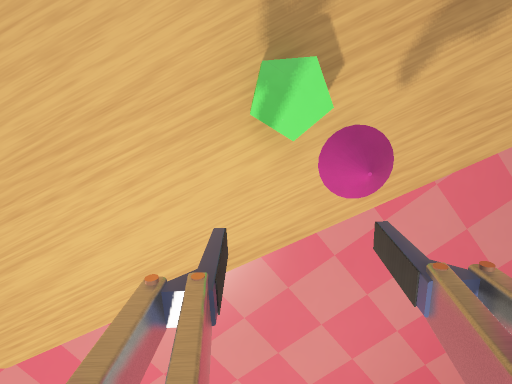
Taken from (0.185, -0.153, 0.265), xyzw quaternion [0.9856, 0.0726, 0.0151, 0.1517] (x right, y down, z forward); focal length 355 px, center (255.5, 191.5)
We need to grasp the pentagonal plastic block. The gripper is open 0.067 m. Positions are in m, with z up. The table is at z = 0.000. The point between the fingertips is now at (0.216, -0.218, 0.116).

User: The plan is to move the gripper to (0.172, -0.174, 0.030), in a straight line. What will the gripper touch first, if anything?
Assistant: The pentagonal plastic block

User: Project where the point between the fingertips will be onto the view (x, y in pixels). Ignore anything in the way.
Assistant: (228, 109)

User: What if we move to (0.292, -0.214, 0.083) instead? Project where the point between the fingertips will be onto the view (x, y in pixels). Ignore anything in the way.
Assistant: (428, 223)

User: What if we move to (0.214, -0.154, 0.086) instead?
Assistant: (312, 91)

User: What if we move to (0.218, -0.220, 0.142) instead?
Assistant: (313, 270)

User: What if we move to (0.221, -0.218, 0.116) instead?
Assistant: (310, 239)
